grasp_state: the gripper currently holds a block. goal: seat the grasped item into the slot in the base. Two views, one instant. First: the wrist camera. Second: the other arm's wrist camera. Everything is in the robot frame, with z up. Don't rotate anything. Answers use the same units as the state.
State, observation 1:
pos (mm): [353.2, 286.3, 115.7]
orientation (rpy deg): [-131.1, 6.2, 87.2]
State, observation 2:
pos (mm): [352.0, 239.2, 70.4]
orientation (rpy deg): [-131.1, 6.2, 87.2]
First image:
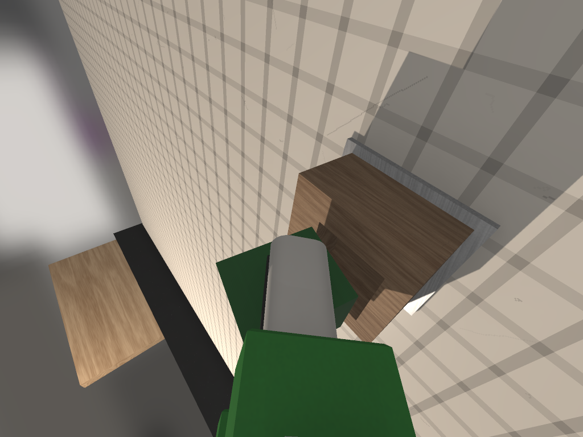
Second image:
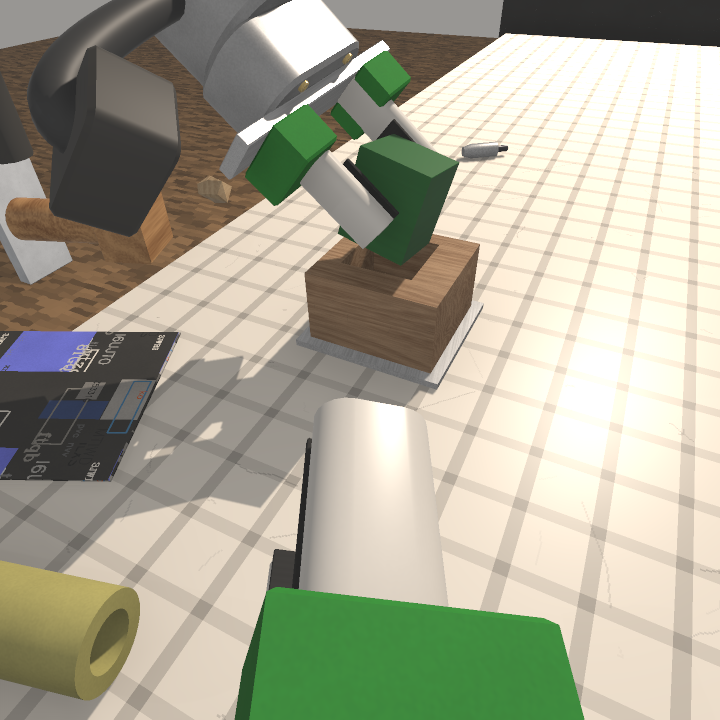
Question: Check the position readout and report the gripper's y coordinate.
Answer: 239.2 mm
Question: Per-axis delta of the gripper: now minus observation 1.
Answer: [-1.2, -47.1, -45.3]
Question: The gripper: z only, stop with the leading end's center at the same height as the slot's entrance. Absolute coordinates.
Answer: [352.0, 239.2, 59.6]
